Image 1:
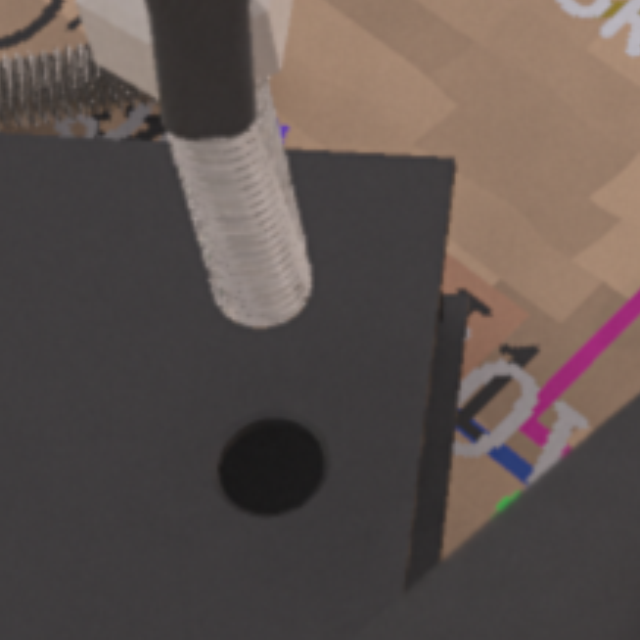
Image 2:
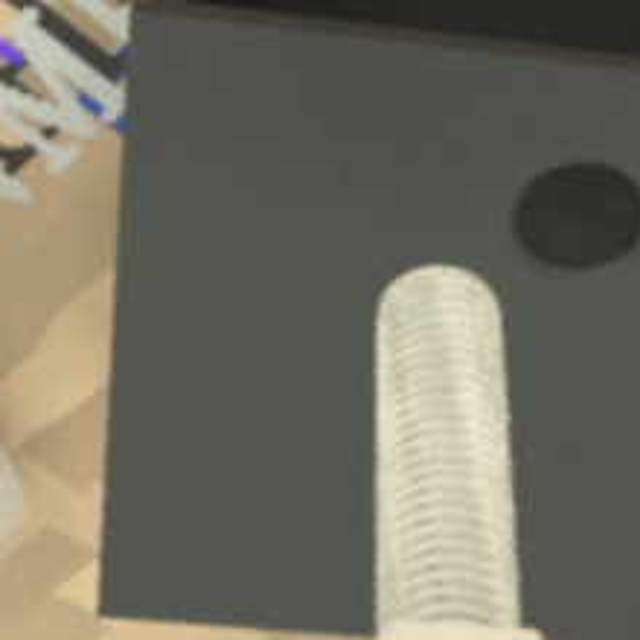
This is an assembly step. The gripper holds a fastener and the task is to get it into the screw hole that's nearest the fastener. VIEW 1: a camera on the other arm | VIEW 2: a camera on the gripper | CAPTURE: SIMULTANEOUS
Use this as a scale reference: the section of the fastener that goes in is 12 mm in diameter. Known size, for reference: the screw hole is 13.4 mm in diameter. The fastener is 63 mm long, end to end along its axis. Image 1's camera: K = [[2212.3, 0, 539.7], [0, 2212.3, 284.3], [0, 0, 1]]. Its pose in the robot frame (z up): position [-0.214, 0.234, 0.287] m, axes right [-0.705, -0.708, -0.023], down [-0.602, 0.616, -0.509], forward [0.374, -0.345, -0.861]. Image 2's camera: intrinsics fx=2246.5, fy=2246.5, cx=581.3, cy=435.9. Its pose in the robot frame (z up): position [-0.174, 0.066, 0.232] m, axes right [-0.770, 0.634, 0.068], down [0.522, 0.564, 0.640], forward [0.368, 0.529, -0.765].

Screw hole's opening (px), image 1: (270, 462)
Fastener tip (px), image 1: (263, 287)
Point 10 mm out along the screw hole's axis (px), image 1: (259, 426)
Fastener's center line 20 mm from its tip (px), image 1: (240, 197)
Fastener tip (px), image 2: (438, 313)
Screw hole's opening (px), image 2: (581, 222)
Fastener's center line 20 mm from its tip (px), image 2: (442, 446)
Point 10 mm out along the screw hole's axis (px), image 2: (588, 278)
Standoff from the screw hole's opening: 17.3 mm
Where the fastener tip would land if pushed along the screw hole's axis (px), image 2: (435, 212)
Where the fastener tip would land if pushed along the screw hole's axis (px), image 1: (281, 355)
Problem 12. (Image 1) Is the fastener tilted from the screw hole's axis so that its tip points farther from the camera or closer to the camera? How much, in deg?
0°
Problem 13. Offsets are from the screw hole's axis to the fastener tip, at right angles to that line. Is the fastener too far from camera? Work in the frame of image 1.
Yes
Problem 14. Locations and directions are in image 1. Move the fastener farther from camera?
No
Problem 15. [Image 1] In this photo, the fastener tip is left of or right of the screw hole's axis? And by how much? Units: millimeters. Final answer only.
4.9 mm right
